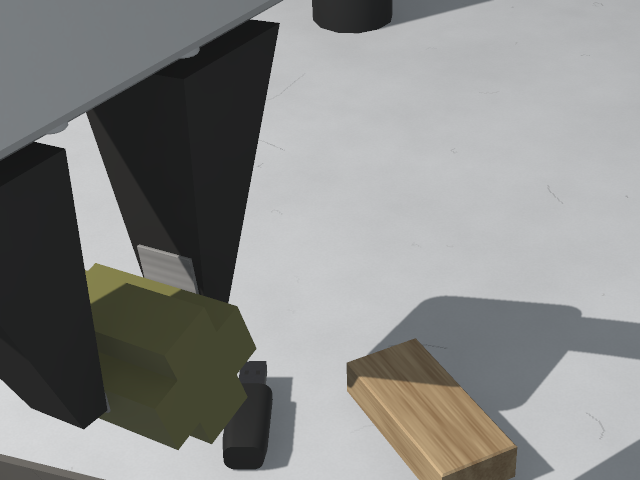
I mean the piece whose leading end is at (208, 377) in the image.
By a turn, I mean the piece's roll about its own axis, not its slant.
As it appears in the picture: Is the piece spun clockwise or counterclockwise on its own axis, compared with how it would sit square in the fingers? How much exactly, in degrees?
Counterclockwise, 15 degrees
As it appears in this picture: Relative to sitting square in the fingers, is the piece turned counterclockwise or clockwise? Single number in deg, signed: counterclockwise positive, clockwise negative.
15
